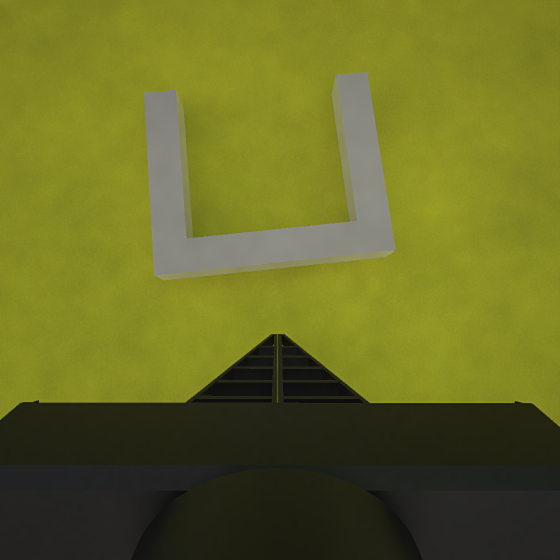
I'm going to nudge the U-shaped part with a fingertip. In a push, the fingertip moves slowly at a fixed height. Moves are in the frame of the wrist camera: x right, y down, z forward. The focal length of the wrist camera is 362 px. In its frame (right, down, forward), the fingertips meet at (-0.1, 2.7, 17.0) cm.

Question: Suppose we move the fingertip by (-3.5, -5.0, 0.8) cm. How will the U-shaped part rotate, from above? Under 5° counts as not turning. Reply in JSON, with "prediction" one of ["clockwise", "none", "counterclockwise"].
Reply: {"prediction": "clockwise"}
